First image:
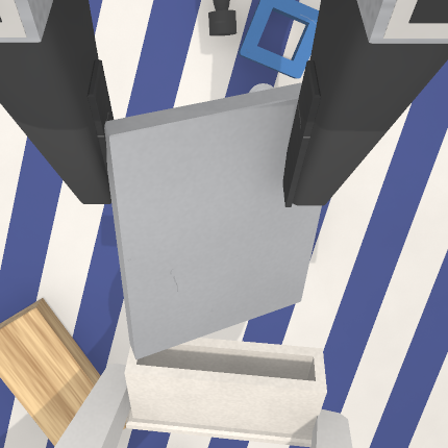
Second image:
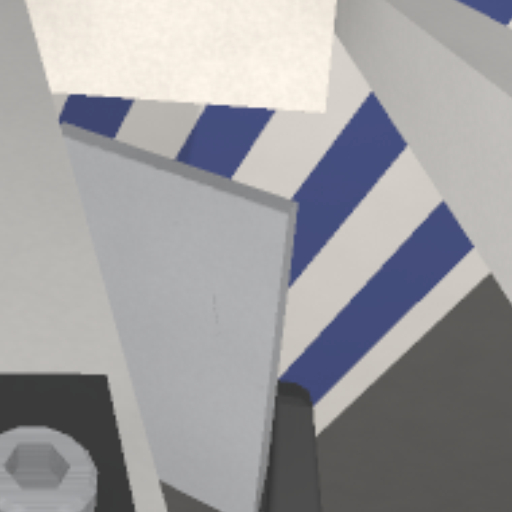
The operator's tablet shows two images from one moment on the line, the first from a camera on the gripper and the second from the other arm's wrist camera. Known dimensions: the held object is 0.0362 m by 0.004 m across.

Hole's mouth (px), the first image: (225,360)
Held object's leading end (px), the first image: (218,322)
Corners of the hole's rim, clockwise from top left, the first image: (141,340), (313,356), (315,381), (136,364)
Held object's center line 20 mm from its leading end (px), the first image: (222,252)
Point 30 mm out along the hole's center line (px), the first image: (231,270)
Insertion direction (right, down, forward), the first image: [0.00, 0.76, 0.65]
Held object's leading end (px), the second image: (167,164)
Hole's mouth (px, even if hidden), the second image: (160,85)
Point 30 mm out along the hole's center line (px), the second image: (146,281)
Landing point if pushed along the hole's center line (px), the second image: (173,83)
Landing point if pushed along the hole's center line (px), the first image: (217,354)

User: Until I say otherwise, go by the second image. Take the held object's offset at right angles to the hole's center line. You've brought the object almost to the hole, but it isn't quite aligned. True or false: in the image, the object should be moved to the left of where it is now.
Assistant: True

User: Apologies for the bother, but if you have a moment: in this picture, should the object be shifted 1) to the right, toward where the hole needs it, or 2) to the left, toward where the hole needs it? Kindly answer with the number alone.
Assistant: 2

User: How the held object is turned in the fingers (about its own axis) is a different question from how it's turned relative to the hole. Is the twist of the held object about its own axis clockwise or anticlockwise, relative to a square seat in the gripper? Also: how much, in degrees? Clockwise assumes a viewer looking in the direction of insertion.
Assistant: 24° anticlockwise

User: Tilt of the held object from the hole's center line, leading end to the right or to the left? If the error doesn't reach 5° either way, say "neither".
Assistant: neither

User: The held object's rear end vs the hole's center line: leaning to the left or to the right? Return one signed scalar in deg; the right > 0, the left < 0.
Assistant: -1

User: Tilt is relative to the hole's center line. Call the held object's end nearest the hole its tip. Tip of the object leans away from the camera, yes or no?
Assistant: No

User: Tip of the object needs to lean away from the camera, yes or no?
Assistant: Yes

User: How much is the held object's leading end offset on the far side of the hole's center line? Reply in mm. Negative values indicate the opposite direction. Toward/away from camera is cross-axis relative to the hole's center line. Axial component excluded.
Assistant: +1.3

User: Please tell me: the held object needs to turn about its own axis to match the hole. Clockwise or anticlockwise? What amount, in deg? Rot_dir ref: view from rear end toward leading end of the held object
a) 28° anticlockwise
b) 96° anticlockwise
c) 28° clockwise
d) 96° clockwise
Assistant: c

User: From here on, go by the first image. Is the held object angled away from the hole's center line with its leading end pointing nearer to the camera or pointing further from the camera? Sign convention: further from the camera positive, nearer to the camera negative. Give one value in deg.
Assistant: -2
